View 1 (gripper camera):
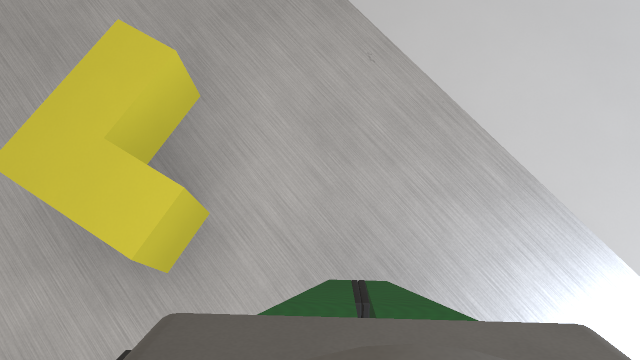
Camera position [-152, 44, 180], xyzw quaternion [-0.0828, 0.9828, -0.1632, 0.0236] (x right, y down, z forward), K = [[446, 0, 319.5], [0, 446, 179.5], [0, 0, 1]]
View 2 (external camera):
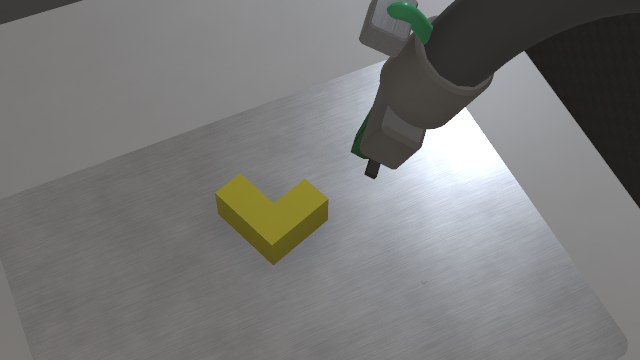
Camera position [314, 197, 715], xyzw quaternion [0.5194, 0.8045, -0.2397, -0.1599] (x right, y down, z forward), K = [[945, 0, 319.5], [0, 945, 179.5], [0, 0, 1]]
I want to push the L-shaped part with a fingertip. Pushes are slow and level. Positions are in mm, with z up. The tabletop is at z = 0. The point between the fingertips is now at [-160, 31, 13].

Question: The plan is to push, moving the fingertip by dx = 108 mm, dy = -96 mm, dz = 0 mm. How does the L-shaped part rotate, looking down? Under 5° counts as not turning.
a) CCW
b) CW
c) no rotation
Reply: a

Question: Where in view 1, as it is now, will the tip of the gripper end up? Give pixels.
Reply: [149, 38]

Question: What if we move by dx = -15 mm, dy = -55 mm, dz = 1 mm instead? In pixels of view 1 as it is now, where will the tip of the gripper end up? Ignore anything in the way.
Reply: [413, 163]

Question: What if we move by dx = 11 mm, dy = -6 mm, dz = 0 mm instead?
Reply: [330, 277]

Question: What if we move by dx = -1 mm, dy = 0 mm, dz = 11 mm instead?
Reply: [362, 297]
